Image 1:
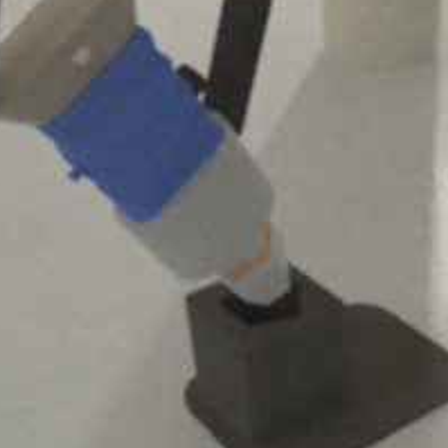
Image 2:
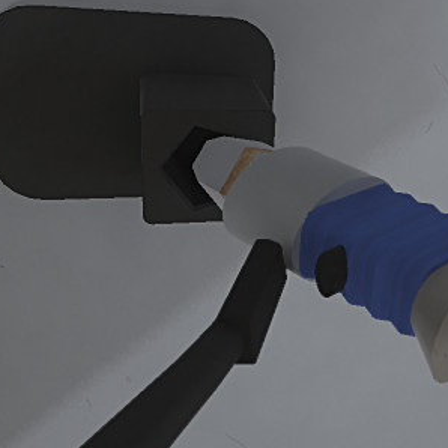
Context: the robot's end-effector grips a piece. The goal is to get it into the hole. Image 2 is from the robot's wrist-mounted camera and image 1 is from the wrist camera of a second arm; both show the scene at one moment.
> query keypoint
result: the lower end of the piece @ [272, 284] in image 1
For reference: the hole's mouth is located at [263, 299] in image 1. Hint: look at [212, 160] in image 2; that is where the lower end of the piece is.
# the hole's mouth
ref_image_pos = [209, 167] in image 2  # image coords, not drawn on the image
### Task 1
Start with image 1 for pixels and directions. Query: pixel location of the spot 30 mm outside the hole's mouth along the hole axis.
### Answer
[255, 193]
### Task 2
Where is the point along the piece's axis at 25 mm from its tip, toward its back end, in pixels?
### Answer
[219, 225]
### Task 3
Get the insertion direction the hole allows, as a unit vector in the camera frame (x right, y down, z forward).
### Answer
[0.06, 0.75, 0.66]
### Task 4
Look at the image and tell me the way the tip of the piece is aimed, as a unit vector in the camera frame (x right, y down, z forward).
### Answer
[0.47, 0.44, 0.77]
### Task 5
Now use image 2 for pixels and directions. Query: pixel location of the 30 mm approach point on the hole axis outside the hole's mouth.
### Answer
[223, 219]
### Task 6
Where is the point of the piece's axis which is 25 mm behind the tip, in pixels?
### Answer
[282, 196]
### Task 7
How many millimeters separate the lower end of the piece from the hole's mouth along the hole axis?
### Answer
6.8 mm
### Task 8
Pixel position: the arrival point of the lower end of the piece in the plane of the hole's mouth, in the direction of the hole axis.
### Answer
[210, 151]
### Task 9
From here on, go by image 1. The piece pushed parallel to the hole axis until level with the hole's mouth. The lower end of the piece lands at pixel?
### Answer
[273, 307]
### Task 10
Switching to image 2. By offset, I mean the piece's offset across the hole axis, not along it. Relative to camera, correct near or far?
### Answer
Far
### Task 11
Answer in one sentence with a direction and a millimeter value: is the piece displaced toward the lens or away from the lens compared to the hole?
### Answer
It is displaced 4.4 mm toward the lens.
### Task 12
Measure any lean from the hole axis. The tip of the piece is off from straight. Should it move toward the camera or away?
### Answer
away
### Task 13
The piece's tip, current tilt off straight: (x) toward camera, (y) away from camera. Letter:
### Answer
x
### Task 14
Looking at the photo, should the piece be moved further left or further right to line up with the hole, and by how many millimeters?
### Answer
Further left, 1.1 mm
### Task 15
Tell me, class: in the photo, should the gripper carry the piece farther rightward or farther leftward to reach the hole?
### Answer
It should carry it farther leftward.
